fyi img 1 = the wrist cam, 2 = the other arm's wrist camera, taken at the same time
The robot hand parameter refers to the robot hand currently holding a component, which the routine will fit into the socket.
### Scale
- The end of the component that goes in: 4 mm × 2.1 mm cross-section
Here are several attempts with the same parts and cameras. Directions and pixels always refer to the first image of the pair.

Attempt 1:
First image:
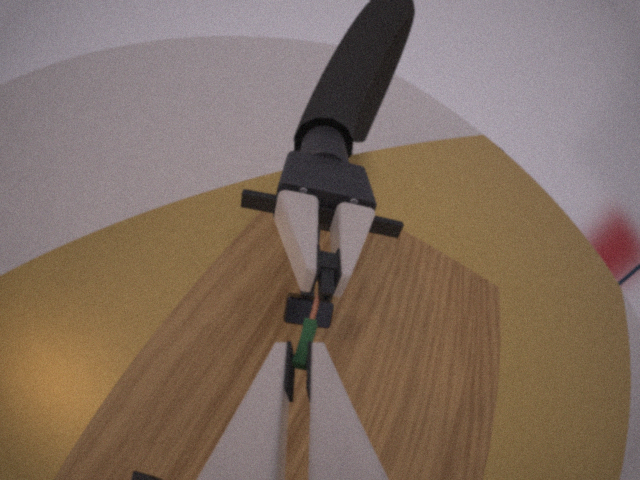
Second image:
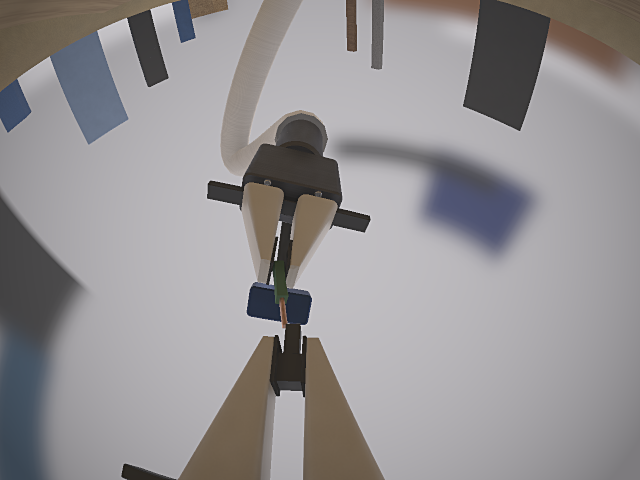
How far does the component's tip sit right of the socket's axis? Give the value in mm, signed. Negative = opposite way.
-3.8
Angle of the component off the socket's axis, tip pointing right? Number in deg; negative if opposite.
11
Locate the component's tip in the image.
(317,297)
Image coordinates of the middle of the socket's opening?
(326,297)
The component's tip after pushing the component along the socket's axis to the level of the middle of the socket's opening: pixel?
(317,296)

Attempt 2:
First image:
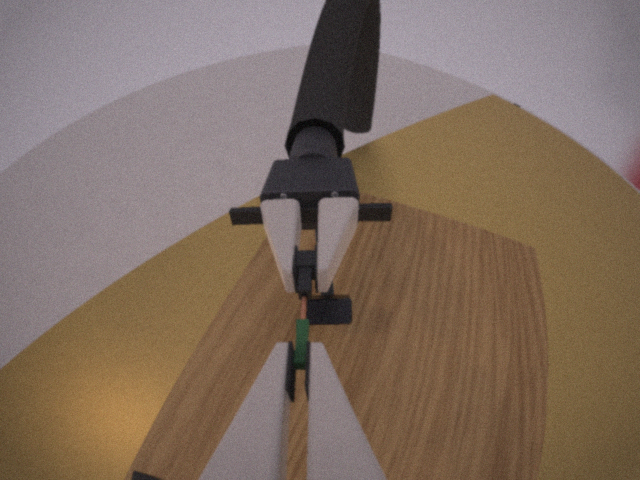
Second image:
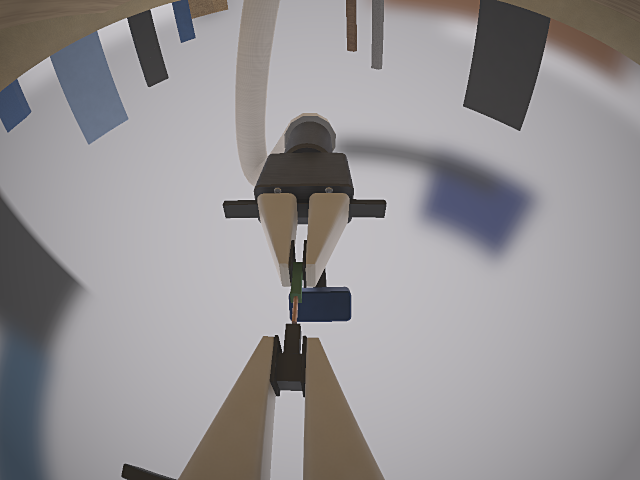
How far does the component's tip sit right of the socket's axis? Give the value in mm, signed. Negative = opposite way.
0.0
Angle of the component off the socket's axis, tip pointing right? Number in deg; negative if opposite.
0
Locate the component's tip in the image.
(304,299)
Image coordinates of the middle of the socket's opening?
(304,295)
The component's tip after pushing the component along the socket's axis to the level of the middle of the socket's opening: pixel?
(304,295)

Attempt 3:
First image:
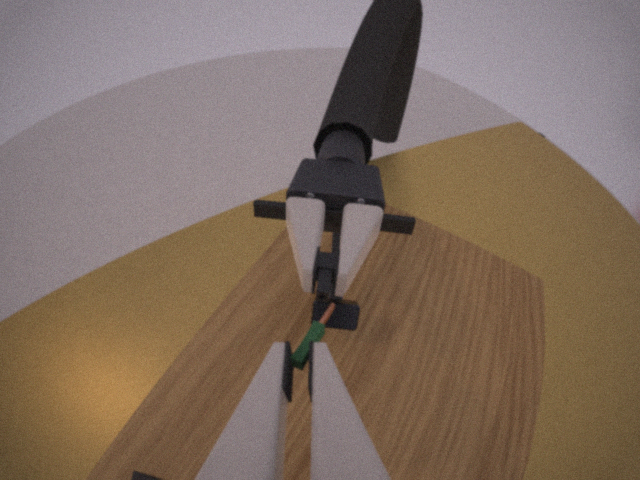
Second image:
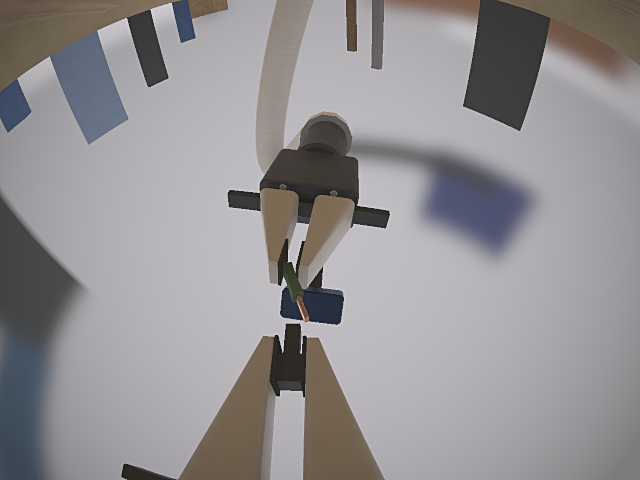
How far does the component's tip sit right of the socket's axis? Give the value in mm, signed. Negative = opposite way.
5.4
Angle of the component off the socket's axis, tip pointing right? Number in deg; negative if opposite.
19
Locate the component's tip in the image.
(332,305)
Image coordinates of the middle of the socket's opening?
(322,297)
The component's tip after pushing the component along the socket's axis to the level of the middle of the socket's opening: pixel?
(333,298)

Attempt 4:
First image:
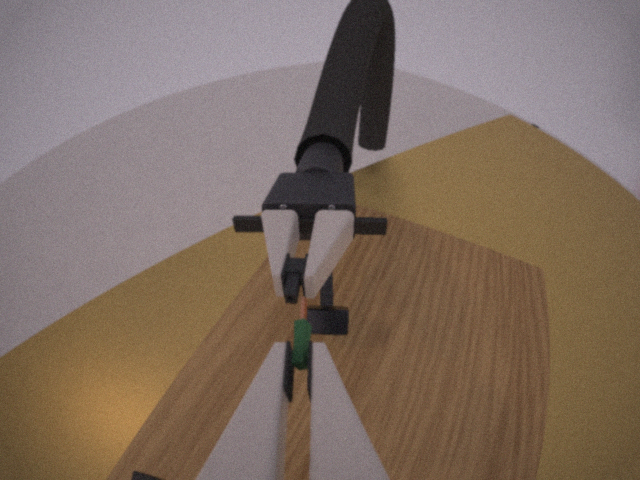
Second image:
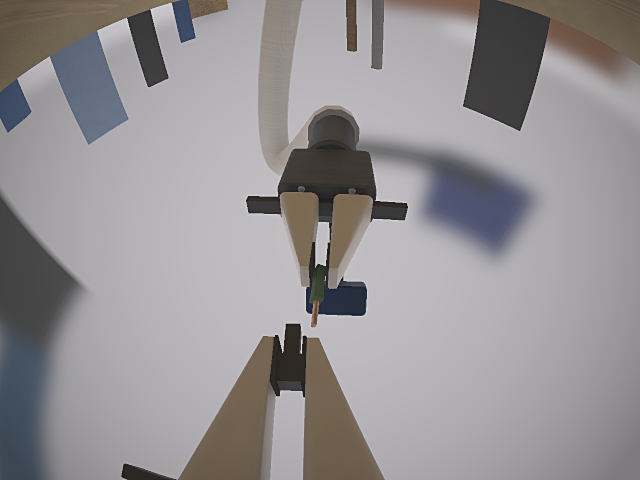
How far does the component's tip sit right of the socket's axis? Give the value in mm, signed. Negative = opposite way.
6.7
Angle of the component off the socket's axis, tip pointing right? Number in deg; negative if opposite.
-5
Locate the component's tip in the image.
(304,299)
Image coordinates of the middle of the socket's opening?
(290,299)
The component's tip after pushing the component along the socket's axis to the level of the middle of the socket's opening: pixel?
(305,290)
